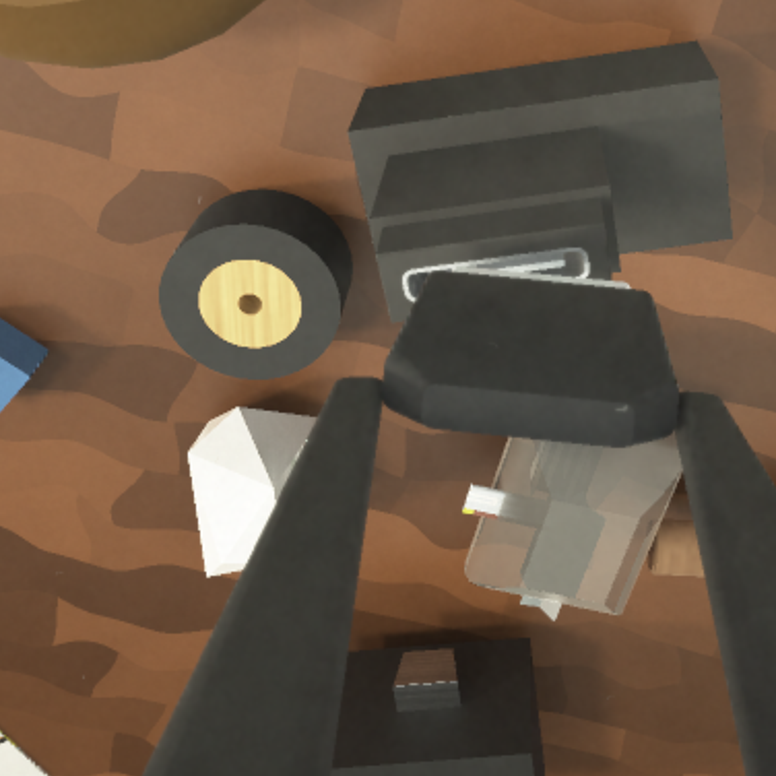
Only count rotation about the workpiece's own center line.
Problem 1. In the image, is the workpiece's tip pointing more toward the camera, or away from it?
Away
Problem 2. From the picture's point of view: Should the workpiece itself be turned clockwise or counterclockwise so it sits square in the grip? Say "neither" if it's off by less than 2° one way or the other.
neither
